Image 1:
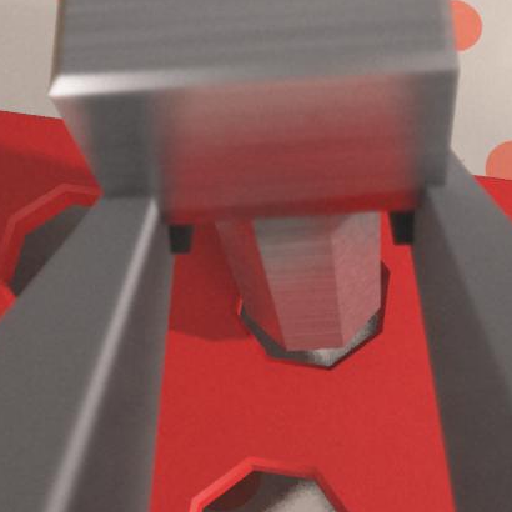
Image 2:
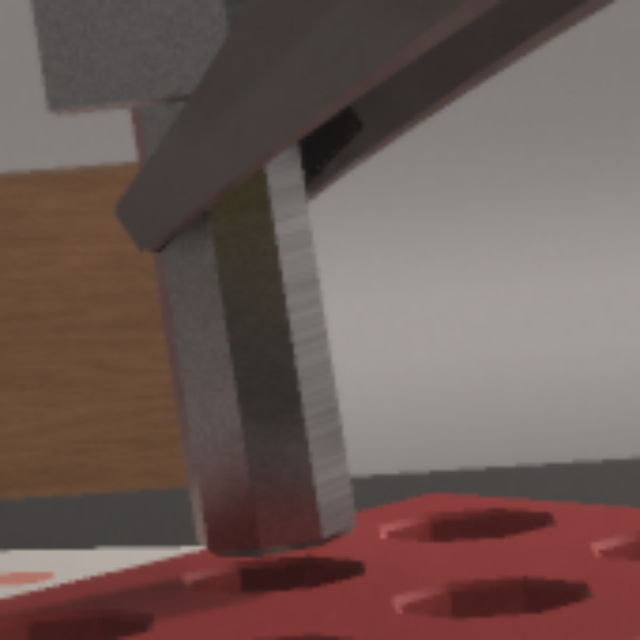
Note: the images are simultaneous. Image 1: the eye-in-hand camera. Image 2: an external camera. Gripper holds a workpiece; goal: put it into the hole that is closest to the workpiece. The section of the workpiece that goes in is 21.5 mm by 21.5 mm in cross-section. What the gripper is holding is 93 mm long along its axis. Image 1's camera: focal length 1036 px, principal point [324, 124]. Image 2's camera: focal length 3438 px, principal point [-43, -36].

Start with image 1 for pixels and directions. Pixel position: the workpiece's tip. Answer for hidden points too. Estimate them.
[313, 287]

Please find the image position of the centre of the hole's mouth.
[310, 290]

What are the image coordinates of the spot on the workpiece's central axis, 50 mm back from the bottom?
[289, 146]

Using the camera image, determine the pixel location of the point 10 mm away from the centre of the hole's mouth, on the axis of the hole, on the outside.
[309, 271]

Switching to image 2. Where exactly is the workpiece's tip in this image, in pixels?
[277, 540]

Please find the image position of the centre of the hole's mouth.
[272, 574]

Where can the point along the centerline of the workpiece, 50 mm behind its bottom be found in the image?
[223, 192]

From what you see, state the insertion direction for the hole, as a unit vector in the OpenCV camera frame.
[0.09, 1.00, -0.01]

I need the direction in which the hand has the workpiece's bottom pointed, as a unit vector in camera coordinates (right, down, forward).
[0.15, 0.99, 0.01]

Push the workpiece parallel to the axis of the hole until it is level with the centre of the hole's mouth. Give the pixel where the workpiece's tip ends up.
[281, 574]

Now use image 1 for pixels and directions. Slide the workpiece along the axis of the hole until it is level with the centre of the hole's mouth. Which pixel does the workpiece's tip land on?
[313, 296]

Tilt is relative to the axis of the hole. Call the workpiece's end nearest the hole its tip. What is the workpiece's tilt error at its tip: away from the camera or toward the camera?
The tip is off by 2° toward the camera.

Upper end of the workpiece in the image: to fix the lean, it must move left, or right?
right

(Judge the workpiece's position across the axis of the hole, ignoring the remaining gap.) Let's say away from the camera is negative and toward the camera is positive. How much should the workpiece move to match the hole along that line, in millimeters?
-1 mm

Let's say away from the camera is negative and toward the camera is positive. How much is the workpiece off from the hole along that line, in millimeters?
+1 mm

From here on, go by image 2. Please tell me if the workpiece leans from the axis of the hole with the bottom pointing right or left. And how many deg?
Right, 4 deg
